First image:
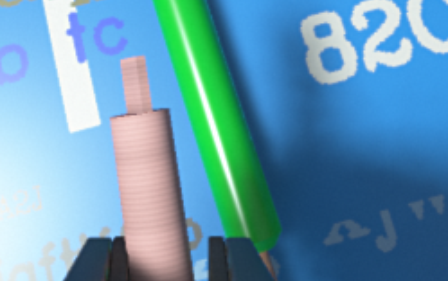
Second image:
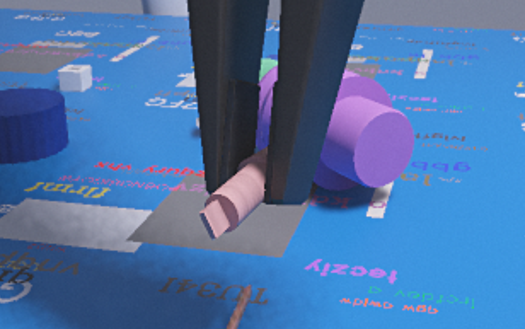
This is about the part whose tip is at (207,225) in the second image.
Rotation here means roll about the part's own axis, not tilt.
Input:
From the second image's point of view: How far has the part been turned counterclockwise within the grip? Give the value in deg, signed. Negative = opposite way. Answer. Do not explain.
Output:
22.2

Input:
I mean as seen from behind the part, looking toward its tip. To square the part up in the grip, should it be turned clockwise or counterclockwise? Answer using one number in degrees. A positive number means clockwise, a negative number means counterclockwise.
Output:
-22.2
